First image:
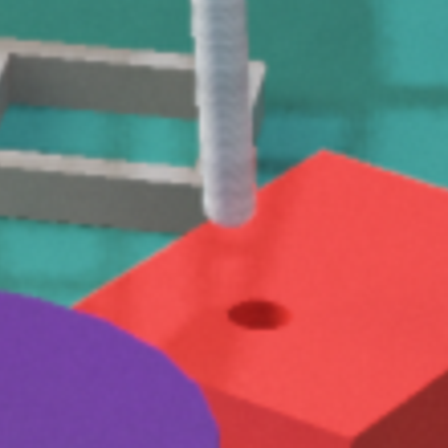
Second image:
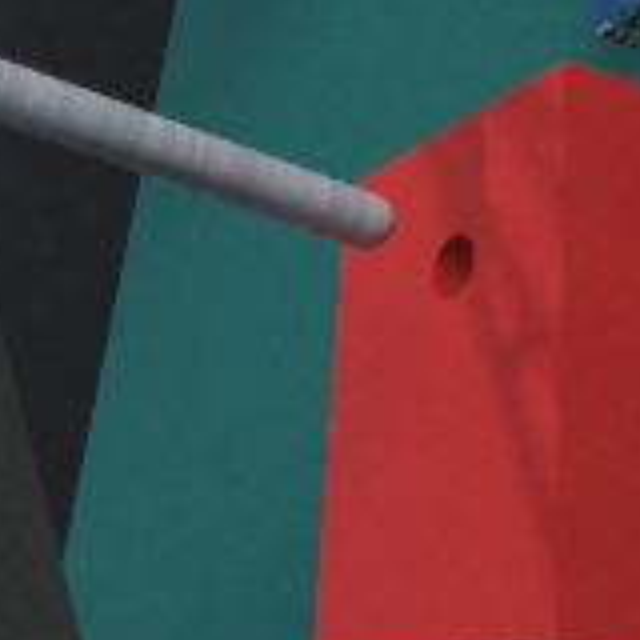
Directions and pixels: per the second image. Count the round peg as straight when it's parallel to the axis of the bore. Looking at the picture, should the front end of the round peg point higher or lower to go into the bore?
higher

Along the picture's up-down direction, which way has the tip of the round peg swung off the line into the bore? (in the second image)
Downward

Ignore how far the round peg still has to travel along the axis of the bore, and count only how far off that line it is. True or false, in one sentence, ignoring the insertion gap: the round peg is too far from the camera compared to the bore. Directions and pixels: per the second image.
False, it is not too far from the camera.

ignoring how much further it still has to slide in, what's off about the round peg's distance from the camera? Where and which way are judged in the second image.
it's too close

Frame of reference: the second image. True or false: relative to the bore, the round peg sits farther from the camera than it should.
False

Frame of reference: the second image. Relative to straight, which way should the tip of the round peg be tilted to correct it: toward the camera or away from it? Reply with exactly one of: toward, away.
toward

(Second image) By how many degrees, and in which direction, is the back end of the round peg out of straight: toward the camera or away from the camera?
2.0°, toward the camera

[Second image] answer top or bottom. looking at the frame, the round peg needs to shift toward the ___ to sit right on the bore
bottom
